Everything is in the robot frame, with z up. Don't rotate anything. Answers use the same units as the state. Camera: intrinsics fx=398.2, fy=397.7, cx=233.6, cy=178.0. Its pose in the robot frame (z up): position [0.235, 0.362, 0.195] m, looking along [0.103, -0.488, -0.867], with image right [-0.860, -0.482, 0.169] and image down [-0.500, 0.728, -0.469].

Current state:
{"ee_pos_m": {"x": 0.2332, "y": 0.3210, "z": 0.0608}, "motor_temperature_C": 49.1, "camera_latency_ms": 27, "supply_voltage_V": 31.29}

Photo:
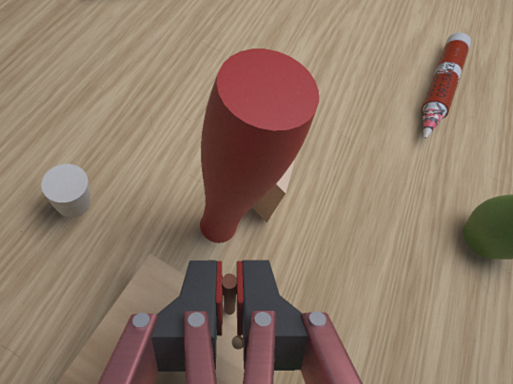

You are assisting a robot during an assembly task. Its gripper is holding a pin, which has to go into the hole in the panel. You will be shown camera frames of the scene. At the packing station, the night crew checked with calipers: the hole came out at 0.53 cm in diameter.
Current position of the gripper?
{"x": 0.2332, "y": 0.3210, "z": 0.0608}
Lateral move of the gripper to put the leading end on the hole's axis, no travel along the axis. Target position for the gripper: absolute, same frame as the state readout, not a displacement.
{"x": 0.2237, "y": 0.3303, "z": 0.0608}
